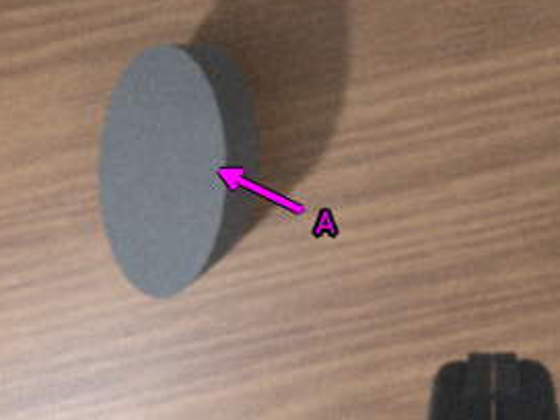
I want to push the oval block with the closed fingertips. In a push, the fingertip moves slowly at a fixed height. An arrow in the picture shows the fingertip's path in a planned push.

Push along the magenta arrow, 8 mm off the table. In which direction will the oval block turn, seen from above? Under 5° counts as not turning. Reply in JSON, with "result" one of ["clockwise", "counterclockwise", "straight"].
{"result": "straight"}
